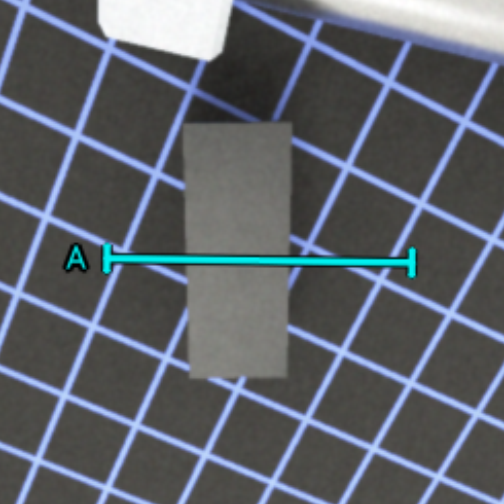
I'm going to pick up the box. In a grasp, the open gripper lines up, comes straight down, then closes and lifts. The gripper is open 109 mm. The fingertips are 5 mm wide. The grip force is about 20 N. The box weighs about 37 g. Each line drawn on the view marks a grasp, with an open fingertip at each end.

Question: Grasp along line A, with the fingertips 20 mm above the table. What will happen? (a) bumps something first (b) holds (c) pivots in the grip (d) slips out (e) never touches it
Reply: b
